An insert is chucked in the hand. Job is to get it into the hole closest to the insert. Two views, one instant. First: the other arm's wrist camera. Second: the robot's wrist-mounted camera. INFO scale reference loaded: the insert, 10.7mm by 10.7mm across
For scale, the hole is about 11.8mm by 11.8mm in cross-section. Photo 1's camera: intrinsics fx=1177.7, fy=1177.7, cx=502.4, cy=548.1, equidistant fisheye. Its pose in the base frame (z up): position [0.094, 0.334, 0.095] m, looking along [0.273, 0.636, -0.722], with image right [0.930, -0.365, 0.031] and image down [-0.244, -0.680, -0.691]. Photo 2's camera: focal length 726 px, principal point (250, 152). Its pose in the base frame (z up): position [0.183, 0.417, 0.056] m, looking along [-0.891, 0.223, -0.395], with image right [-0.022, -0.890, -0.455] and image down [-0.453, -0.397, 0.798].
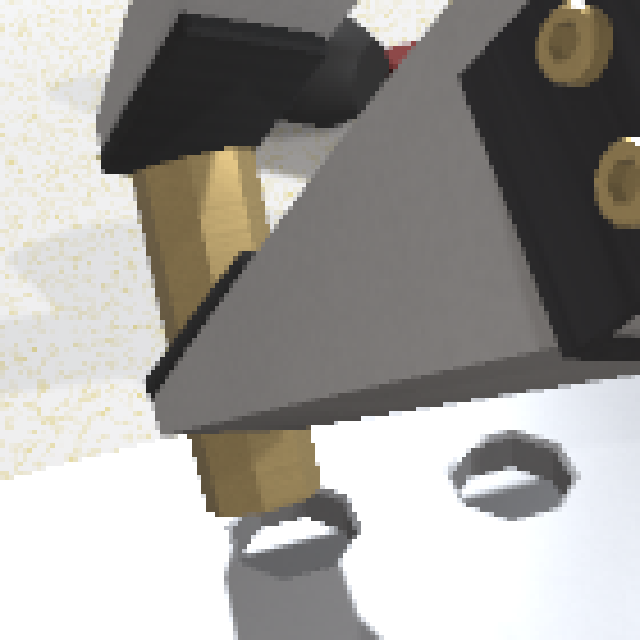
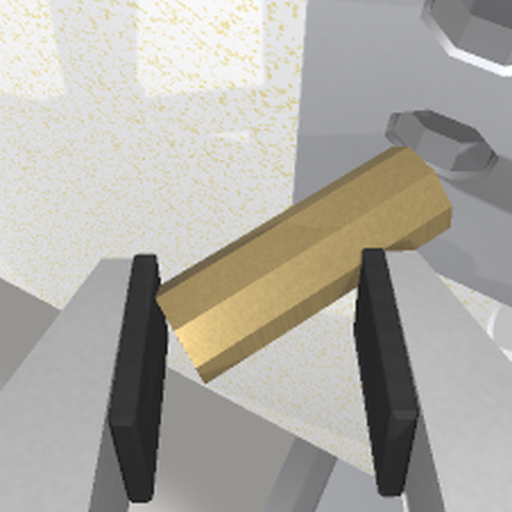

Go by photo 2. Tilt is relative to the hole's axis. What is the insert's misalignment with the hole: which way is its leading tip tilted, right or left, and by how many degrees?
Right, 31 degrees
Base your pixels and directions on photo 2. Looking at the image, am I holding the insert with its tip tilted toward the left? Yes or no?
No
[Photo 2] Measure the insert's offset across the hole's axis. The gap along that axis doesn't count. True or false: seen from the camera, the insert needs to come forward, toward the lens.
True
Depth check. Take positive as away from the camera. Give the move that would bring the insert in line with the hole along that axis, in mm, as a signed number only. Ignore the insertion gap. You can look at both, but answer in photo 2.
-2.3
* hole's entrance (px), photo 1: (292, 527)
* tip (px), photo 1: (264, 498)
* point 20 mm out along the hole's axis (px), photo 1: (272, 366)
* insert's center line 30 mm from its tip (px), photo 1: (197, 190)
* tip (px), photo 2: (420, 186)
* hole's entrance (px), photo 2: (439, 146)
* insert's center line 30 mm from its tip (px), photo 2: (199, 322)
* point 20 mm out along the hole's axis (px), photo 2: (372, 295)
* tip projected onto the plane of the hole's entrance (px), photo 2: (434, 155)
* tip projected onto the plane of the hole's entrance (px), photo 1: (269, 532)
